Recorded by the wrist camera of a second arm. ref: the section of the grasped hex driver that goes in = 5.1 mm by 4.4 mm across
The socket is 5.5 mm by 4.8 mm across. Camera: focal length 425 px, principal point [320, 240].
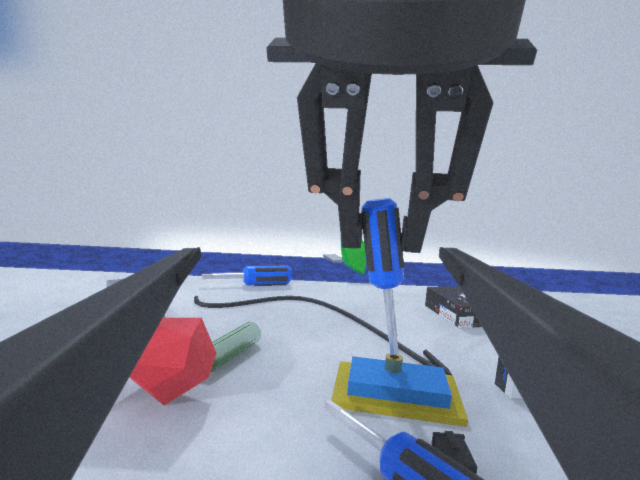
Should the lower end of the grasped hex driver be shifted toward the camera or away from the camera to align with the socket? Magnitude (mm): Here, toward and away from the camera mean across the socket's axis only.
1 mm toward
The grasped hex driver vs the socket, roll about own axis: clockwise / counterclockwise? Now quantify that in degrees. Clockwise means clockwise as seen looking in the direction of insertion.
Unclear from this view: somewhere between 6 degrees clockwise and 43 degrees counterclockwise. I'd look again from closer, or from another side.
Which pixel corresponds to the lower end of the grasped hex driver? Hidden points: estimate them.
[394, 353]
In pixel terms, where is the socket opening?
[394, 356]
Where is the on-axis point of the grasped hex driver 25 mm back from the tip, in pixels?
[389, 309]
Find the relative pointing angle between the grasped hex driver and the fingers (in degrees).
31
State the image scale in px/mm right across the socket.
1.9
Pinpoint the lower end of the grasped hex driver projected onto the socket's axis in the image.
[394, 354]
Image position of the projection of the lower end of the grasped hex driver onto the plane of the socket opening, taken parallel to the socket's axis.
[394, 355]
